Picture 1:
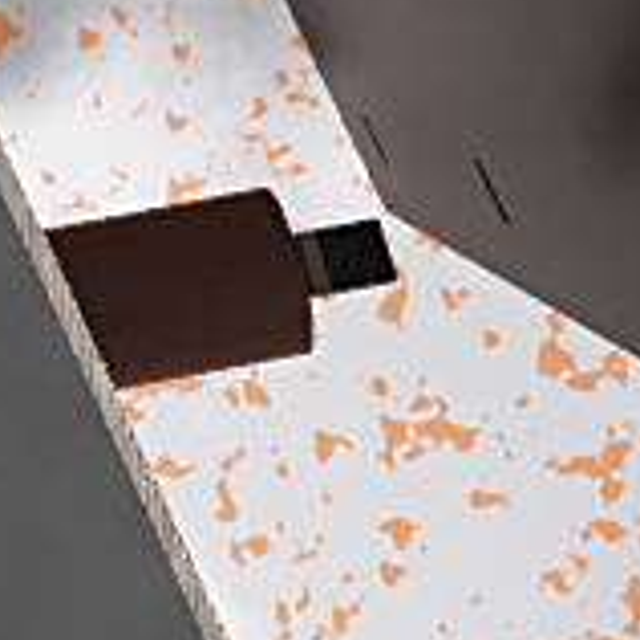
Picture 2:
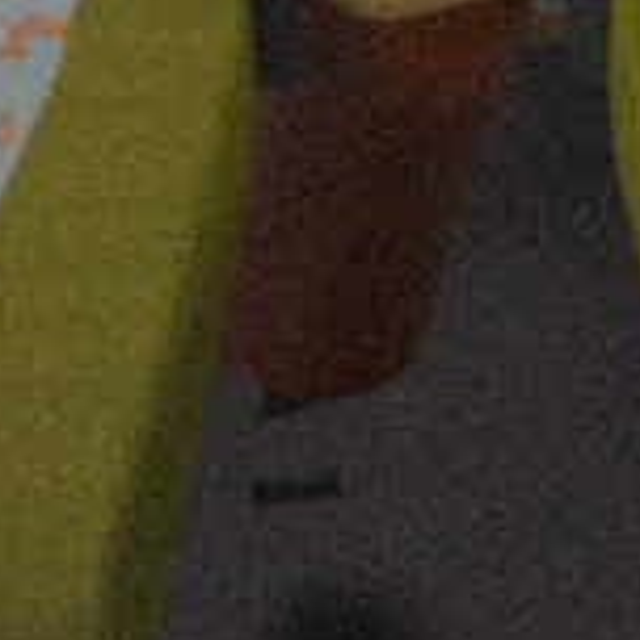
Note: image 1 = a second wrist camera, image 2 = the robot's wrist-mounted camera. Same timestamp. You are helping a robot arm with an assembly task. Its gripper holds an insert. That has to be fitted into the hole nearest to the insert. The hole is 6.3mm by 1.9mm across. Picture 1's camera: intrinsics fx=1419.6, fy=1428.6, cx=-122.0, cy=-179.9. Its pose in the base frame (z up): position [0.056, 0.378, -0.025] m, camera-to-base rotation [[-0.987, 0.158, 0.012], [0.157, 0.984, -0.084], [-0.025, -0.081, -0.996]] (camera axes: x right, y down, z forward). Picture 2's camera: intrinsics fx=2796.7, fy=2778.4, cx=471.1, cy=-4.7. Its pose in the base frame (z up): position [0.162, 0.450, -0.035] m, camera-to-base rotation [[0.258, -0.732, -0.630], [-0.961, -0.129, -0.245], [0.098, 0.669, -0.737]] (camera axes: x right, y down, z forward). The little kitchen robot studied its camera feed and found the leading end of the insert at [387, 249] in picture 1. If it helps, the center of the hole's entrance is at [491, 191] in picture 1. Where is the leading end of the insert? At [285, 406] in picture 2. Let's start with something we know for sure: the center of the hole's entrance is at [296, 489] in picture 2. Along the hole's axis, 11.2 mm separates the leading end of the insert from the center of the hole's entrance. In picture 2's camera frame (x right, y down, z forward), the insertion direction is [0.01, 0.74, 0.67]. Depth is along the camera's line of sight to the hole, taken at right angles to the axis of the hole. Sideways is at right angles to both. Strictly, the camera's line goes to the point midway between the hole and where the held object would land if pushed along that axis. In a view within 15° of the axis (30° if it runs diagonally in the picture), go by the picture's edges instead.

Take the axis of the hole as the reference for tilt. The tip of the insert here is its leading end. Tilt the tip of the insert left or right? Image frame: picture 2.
Right
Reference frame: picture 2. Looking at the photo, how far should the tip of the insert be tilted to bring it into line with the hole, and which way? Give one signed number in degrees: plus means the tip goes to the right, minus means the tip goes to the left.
13.9°
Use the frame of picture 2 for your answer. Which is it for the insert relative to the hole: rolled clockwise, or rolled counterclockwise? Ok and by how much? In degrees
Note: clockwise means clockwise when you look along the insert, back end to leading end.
counterclockwise, 26.0 degrees
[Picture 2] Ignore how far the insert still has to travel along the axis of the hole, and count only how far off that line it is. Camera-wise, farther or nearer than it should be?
Nearer
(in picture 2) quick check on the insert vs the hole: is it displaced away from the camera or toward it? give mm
toward the camera, 1.6 mm
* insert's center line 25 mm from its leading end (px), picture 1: [115, 302]
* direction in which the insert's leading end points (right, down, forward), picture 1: [0.98, -0.19, 0.00]
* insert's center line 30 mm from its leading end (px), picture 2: [378, 96]
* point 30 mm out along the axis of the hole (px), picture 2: [272, 199]
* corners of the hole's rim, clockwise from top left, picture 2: [251, 482], [339, 475], [341, 496], [253, 504]
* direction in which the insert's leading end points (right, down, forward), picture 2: [-0.23, 0.73, 0.64]
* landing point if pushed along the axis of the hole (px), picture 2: [294, 507]
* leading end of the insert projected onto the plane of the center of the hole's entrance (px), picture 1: [500, 197]
